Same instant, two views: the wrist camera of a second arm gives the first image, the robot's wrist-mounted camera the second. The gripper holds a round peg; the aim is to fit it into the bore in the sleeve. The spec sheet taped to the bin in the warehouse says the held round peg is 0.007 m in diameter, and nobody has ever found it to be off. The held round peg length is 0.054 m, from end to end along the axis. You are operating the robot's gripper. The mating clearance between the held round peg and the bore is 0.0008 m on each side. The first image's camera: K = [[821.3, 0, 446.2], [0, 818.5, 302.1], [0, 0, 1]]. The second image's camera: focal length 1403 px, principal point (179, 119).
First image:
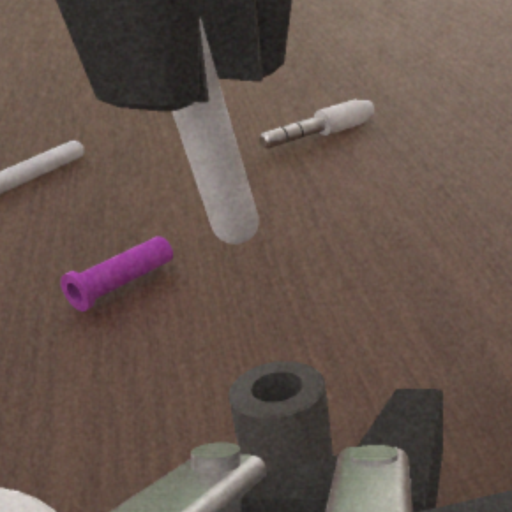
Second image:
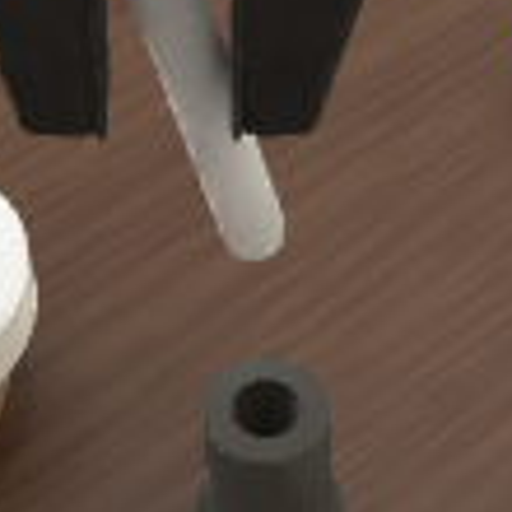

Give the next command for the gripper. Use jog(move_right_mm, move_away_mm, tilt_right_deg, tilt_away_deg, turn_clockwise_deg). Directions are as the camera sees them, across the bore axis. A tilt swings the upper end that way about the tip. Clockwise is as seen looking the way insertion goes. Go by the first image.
jog(2.1, -1.6, 7, 10, 0)
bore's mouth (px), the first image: (277, 386)
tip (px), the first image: (240, 239)
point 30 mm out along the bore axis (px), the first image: (253, 222)
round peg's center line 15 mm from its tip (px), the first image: (213, 153)
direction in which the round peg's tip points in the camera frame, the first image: [0.09, 0.75, 0.66]
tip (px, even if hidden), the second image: (260, 248)
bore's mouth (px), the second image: (265, 408)
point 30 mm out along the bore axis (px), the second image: (259, 248)
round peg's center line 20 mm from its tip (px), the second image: (214, 123)
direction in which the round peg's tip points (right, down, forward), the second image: [0.27, 0.70, 0.66]
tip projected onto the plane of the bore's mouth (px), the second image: (265, 390)
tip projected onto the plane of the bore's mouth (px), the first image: (263, 383)
